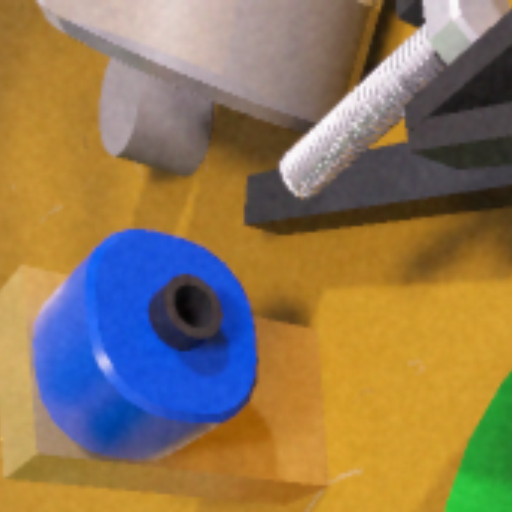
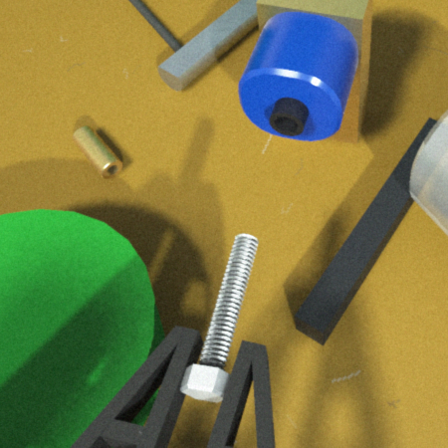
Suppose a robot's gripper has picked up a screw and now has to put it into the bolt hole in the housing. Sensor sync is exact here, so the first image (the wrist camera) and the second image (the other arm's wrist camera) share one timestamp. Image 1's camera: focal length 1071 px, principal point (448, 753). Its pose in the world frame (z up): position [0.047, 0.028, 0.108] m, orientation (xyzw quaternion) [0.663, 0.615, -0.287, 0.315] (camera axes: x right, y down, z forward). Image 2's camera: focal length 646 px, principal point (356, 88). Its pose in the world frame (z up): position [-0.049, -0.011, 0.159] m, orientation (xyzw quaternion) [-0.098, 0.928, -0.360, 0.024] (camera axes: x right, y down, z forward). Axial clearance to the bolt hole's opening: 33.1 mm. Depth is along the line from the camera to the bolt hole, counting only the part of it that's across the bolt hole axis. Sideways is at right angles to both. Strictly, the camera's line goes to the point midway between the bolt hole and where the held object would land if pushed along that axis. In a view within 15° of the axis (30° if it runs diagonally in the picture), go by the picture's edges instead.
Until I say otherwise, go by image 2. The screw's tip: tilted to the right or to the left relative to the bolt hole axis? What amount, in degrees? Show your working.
Tip at (247, 239)
20 mm back along its center line: (219, 338)
If it were straight, that would be at (213, 335)
The difference has a component of 7.0 px to the right
At about 5.51 px/mm, that's 7.0 / 5.51 = 1.3 mm
Its back end leans asin(1.3 / 20) = 4° that way, so its tip points to the left
=> left, 4°
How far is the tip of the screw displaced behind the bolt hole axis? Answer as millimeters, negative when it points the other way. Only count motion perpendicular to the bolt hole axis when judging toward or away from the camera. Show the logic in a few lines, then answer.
Image 2: tip at (247, 239), bolt hole at (286, 124)
Image 1: tip at (298, 176), bolt hole at (193, 306)
Let g be the gap along the axis, d the offset away from image 2's camera, and s the offset to the right in image 2
s ≈ 0.4 mm
In image 2 it looks 24.3 mm out along the axis: 0.8 g + 0.6 d = 24.3
In image 1 it looks -3.4 mm across the axis (down is positive): 0.84 d - 0.55 s = -3.4
Solving: g = 33.2 mm, d = -3.8 mm
=> -3.8
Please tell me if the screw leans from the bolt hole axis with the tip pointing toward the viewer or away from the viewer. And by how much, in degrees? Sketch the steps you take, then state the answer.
If it were straight, the screw would be seen about 64° from end-on
It's seen about 65° from end-on
Its back end leans 65 - 64 = 1° away from the viewer, so its tip points toward the viewer
=> toward, 1°
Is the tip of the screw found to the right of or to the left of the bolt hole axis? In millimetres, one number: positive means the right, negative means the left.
0.4
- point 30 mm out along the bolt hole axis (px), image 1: (312, 210)
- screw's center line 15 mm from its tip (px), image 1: (382, 101)
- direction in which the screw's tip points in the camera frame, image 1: [-0.66, 0.10, 0.74]
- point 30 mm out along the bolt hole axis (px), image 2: (247, 233)
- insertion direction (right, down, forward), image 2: [0.20, -0.72, 0.66]
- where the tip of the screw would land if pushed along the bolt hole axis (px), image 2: (291, 116)
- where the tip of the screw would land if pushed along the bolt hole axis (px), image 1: (168, 290)
